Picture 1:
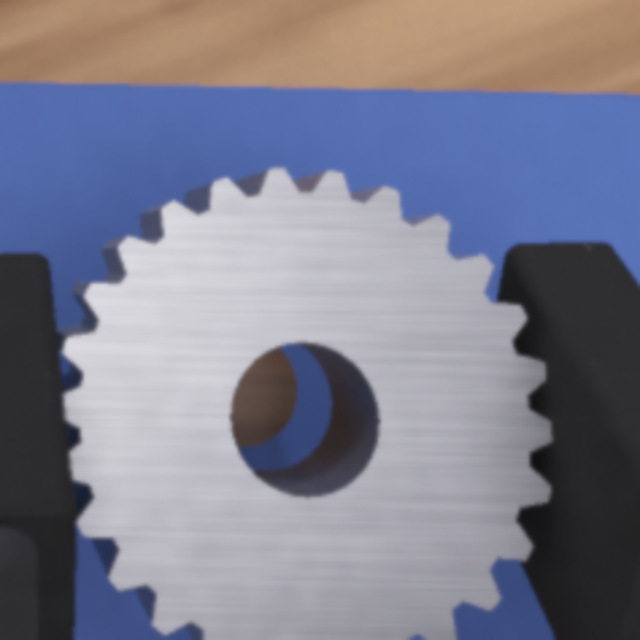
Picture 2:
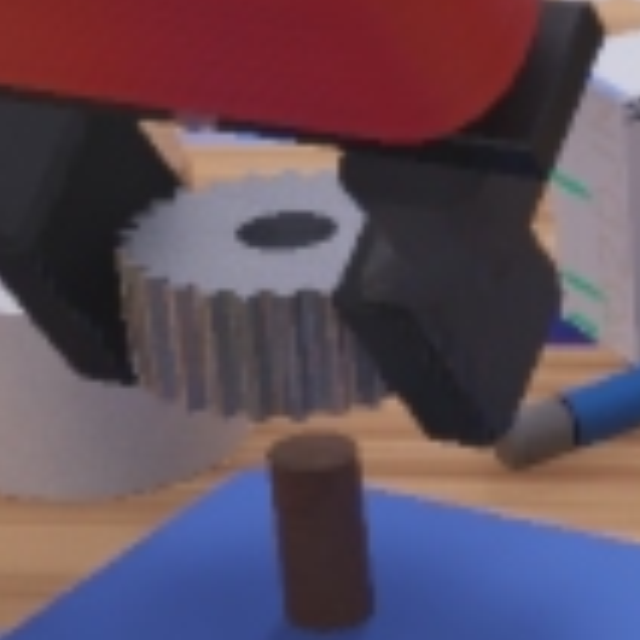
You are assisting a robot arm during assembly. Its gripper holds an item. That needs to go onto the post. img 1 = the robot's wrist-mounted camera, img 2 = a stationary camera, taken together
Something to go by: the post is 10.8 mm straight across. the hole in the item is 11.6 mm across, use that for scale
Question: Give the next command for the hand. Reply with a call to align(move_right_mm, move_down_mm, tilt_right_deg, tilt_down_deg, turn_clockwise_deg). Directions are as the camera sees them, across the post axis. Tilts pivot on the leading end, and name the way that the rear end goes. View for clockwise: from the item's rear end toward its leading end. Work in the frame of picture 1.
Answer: align(0.3, -0.1, 0, 0, 0)
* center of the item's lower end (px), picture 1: [265, 401]
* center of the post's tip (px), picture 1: [241, 388]
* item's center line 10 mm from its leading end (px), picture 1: [291, 412]
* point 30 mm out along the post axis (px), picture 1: [317, 422]
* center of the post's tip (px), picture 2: [313, 451]
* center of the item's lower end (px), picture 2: [300, 352]
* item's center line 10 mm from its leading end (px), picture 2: [291, 270]
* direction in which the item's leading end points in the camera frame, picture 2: [0.02, 0.83, 0.56]
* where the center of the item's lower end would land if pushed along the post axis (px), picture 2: [310, 451]
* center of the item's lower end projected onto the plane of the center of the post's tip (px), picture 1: [238, 388]
